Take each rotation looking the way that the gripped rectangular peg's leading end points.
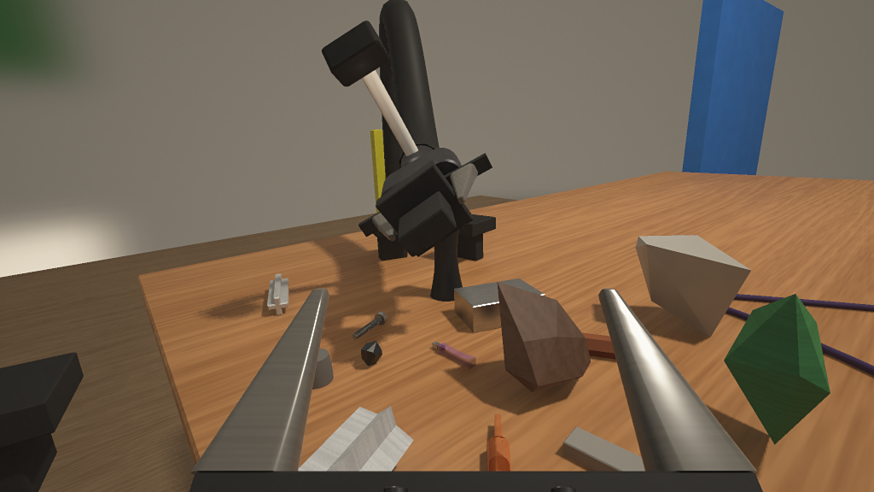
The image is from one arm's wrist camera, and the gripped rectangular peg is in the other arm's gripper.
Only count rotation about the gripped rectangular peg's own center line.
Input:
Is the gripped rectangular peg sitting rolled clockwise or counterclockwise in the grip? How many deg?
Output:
7° clockwise
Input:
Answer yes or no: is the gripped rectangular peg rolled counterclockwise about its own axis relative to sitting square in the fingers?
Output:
No
